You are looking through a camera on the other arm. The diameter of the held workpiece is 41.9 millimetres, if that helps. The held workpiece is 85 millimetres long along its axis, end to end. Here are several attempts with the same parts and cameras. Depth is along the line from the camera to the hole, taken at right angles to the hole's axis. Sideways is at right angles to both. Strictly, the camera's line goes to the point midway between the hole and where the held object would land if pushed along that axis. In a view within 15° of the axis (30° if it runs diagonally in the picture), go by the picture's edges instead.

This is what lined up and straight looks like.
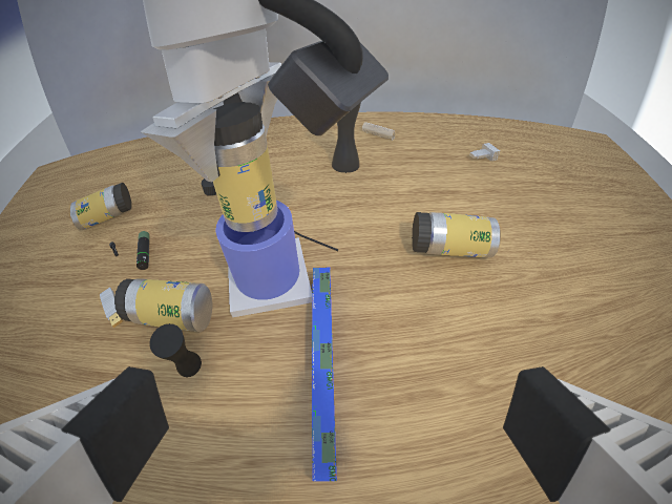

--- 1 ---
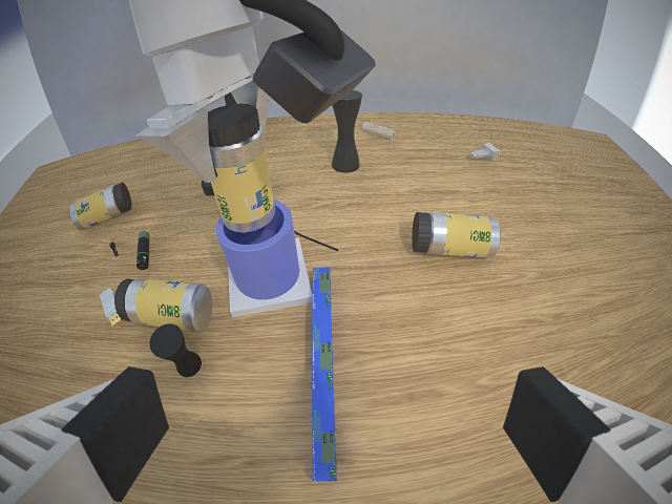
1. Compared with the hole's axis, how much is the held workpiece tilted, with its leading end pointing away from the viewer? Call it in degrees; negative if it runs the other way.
0
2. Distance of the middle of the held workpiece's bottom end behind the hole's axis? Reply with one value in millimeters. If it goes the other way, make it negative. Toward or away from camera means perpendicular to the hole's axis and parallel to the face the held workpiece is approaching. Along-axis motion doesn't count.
1.8
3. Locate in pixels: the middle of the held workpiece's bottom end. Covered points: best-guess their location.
[249, 215]
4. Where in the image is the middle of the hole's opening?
[253, 221]

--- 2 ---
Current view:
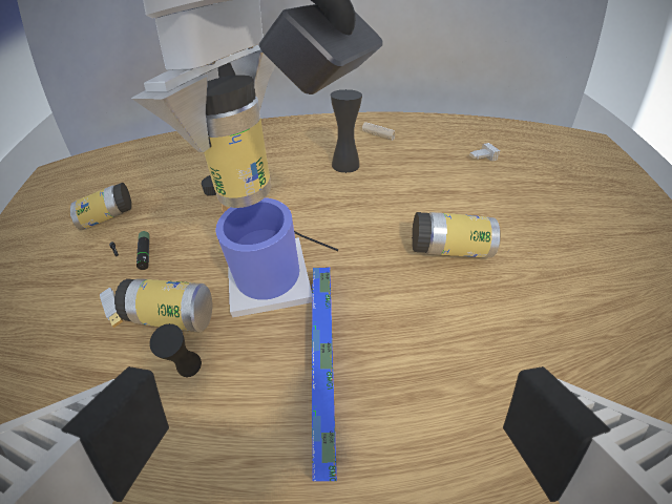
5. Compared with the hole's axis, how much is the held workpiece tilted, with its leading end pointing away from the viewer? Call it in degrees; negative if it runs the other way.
0
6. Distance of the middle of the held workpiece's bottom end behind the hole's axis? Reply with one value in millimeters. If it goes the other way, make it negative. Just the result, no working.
6.8
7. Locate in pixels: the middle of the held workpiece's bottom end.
[244, 191]
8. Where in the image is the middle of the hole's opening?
[253, 221]

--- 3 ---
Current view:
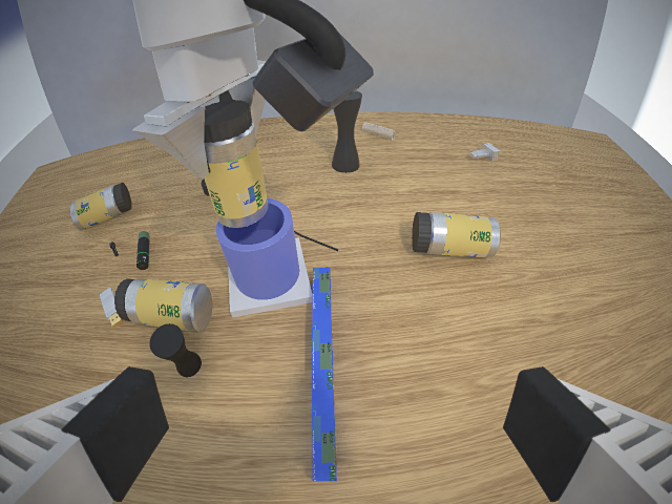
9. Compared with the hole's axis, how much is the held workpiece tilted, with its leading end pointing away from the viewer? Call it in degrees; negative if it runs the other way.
0
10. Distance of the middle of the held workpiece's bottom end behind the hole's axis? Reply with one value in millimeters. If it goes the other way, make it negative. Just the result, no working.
6.6
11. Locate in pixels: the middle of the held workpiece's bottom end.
[242, 211]
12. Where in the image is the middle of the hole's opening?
[253, 221]

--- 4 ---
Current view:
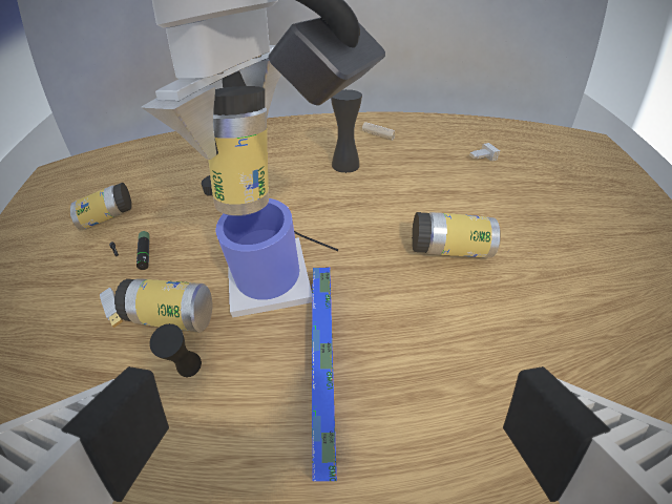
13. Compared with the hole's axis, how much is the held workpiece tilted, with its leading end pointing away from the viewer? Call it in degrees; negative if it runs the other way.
-8
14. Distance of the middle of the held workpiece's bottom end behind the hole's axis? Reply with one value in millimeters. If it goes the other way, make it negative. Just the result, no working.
2.5
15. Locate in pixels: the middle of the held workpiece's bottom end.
[241, 203]
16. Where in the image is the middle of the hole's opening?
[253, 221]

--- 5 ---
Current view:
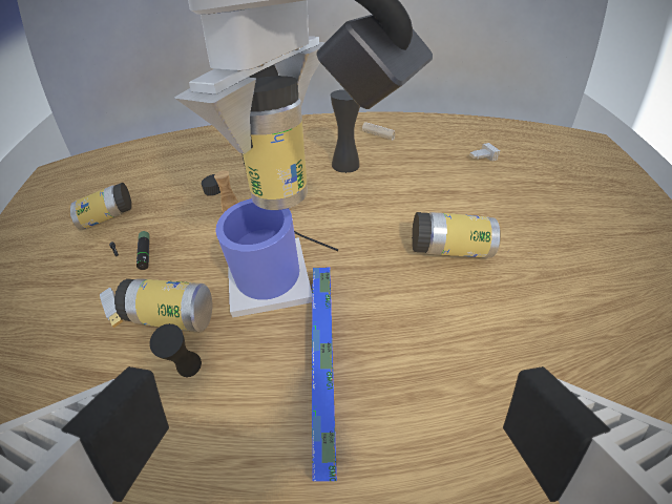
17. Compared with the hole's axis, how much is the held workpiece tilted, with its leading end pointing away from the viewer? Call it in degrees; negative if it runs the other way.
-4
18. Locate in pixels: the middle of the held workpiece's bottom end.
[279, 195]
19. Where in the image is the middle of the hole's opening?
[253, 221]
